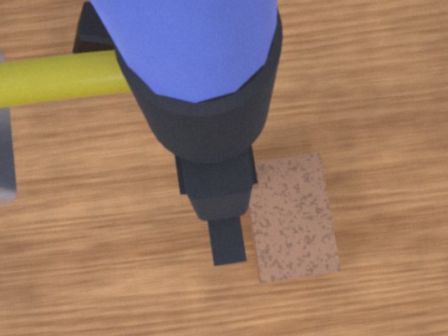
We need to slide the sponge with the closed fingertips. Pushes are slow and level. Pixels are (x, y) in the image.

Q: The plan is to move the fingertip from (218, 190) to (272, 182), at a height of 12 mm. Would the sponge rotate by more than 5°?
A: Yes
